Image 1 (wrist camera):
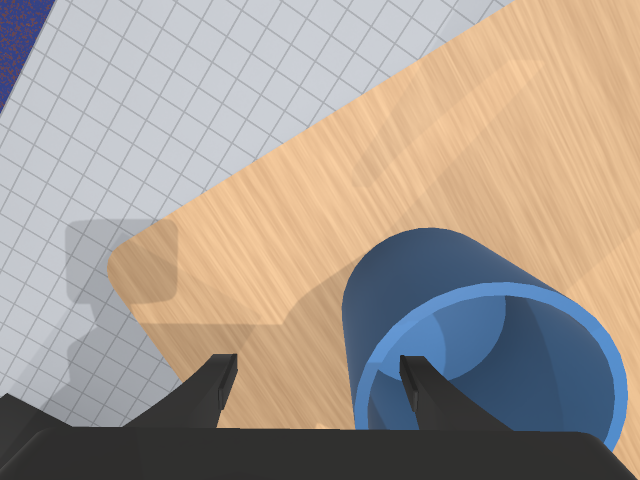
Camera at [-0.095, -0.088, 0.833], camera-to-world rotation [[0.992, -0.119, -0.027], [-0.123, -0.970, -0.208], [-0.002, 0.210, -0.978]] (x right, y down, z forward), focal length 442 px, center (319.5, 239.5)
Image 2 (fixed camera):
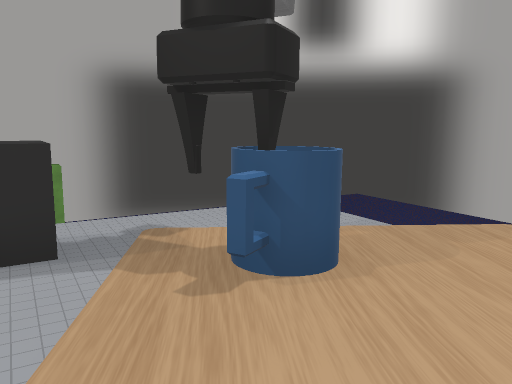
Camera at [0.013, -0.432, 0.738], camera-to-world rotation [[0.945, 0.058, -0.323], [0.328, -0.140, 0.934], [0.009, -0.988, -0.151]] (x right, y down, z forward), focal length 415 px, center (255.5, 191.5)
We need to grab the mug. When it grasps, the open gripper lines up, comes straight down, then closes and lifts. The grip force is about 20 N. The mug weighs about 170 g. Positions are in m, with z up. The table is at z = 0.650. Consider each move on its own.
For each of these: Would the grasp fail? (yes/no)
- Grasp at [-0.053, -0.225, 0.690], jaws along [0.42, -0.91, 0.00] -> yes
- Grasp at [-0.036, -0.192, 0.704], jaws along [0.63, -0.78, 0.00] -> no
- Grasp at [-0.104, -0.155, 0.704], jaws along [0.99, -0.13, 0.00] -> no
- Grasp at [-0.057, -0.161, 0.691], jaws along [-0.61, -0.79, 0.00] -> yes
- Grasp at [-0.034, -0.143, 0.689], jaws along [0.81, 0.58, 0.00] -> no
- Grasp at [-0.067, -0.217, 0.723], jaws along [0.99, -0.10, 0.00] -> yes
